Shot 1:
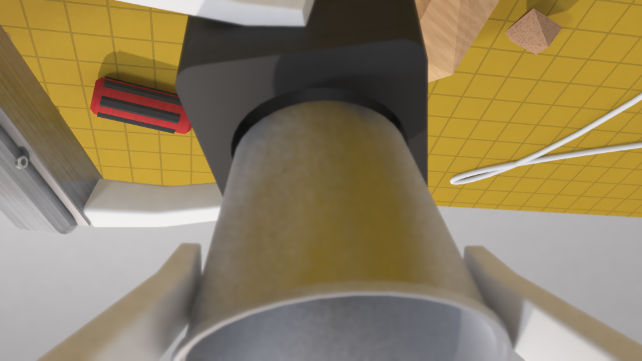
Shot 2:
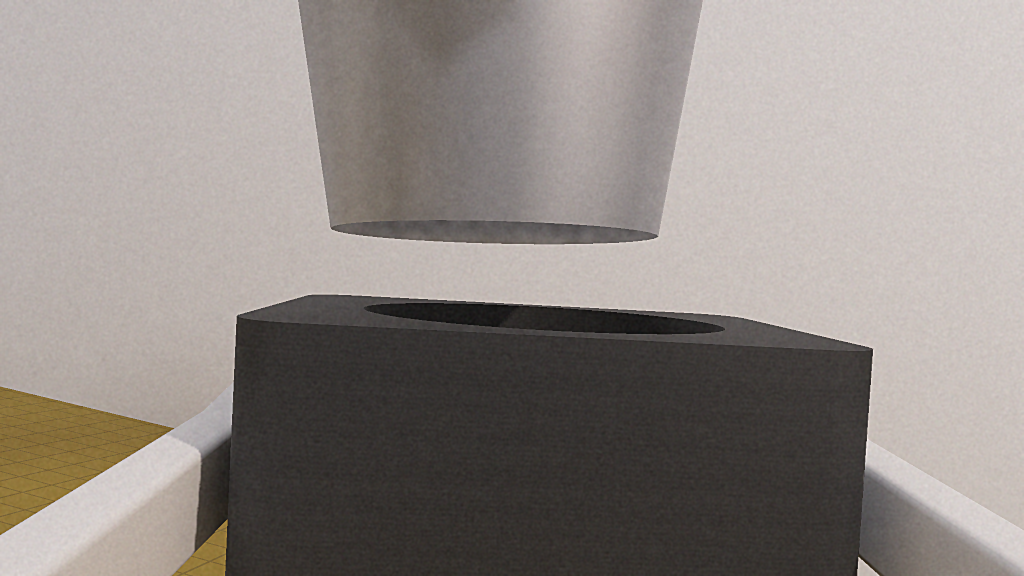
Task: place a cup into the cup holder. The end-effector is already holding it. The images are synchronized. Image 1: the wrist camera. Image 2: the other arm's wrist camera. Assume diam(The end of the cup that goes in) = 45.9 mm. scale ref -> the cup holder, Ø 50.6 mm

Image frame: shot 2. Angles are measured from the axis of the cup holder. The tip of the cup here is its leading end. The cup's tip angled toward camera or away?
toward
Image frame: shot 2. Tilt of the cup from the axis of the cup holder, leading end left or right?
right
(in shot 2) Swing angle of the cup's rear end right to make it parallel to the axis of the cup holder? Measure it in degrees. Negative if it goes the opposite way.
2
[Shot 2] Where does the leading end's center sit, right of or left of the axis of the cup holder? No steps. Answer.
left
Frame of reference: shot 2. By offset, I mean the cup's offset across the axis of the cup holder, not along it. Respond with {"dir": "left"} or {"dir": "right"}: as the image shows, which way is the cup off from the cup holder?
{"dir": "left"}
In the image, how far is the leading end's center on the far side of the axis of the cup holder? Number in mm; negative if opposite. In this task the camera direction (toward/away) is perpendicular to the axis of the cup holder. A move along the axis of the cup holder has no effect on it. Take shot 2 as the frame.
0.5
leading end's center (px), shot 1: (321, 167)
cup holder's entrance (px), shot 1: (320, 154)
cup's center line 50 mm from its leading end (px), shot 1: (337, 342)
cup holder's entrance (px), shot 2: (543, 316)
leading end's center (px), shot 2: (494, 234)
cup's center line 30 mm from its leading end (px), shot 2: (499, 23)
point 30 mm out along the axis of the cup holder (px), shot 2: (555, 103)
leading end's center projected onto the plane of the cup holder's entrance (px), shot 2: (490, 313)
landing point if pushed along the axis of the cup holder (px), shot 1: (319, 136)
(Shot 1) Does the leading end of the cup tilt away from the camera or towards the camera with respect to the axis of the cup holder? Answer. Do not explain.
away
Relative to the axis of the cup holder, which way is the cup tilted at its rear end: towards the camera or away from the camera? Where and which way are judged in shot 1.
towards
